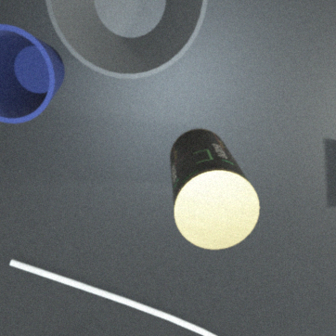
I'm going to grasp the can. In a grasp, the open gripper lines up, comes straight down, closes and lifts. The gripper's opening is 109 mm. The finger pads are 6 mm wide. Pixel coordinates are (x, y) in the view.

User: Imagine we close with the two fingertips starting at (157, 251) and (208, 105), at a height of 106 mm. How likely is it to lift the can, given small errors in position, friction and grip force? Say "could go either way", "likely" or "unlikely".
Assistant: could go either way
